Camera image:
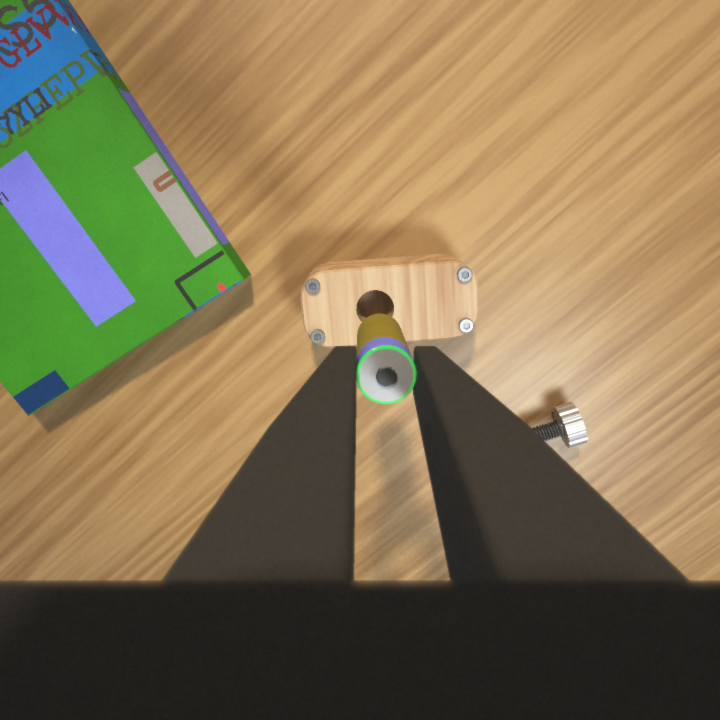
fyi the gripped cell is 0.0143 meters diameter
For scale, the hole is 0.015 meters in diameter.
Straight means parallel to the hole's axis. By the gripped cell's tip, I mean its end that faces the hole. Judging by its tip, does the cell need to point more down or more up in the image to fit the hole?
up
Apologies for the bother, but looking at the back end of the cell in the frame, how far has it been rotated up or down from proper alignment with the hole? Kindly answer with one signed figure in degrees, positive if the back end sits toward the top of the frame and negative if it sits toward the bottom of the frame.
+3°
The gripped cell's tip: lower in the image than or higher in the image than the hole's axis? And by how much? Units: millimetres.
1.0 mm higher
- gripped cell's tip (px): (379, 335)
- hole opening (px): (375, 308)
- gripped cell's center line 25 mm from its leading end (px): (382, 352)
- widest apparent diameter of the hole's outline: 38 px
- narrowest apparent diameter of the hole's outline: 37 px
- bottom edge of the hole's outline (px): (375, 327)
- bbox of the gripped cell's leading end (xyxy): [357, 313, 402, 357]
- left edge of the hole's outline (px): (356, 308)
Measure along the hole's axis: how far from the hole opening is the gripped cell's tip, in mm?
Can't tell exactly when looking along the axis: about 38 to 63 mm. A side view would help.
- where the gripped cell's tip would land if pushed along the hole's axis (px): (375, 306)
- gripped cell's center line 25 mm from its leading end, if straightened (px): (382, 357)
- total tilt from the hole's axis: 3°
